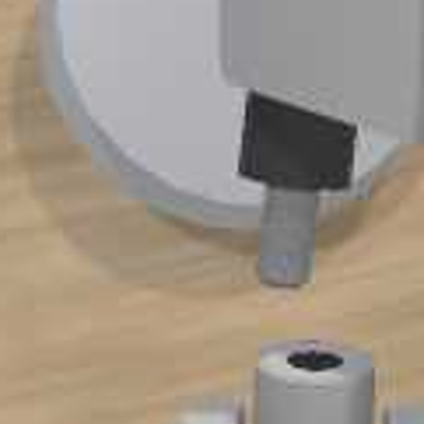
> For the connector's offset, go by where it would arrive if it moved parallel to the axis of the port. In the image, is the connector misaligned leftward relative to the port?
Yes
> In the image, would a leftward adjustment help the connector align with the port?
No
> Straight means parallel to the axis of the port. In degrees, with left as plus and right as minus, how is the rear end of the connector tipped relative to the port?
-5°
